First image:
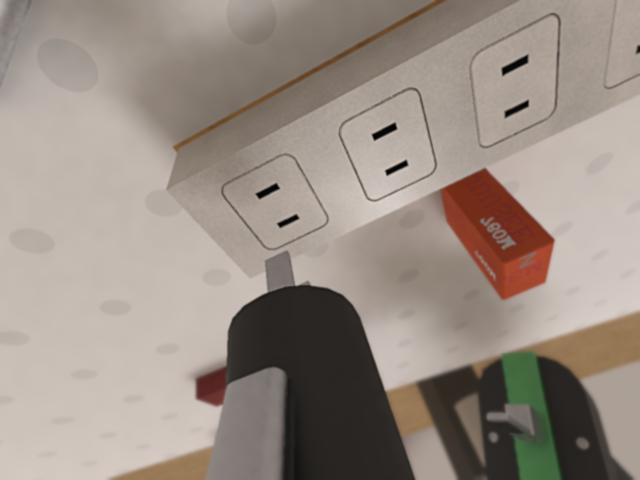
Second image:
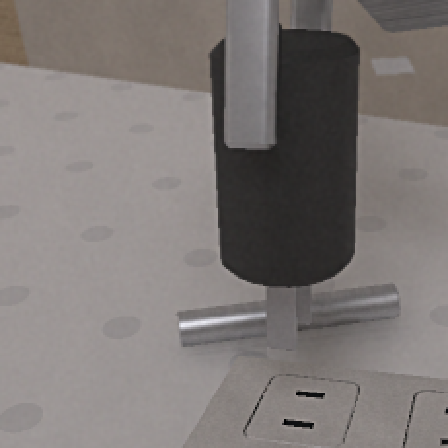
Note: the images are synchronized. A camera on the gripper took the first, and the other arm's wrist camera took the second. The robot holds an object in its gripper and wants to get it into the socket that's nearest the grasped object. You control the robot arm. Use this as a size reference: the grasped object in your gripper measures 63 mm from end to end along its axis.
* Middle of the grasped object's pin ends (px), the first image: (288, 271)
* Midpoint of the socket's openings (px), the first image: (278, 206)
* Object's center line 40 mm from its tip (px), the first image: (314, 432)
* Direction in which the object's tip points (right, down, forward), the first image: [-0.18, -0.62, 0.76]
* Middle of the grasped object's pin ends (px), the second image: (289, 335)
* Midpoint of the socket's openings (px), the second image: (304, 408)
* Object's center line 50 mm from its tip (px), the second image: (287, 110)
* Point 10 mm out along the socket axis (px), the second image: (304, 373)
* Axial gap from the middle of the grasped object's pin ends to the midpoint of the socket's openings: 22.6 mm
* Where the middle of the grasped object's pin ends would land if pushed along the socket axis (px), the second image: (291, 419)
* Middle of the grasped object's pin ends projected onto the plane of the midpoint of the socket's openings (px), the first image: (280, 220)
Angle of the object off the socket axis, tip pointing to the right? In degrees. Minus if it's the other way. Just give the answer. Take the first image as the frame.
0
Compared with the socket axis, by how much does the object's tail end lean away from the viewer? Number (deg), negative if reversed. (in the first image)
-1
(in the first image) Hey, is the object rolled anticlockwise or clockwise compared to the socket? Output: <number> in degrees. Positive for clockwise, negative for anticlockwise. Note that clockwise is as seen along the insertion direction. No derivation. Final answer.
1
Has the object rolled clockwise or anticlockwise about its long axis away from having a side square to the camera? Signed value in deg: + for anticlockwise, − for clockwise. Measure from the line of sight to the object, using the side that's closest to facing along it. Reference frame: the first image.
20
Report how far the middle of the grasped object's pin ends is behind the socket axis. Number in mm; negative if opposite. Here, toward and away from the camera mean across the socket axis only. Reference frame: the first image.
5.3
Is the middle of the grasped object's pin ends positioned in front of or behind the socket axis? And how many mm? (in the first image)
Behind, 5.3 mm
